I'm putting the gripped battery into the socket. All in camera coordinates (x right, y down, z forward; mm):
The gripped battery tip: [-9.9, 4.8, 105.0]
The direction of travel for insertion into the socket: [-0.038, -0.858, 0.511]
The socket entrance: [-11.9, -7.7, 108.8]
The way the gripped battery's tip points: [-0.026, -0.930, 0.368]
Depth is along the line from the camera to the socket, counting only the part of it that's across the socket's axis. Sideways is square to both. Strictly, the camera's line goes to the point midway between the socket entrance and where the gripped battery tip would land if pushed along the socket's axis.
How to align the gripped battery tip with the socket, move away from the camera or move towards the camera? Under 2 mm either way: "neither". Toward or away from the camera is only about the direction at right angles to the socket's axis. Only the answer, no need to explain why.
towards

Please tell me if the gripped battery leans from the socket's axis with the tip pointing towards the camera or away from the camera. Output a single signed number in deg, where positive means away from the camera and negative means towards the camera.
-9

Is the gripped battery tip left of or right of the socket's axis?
right
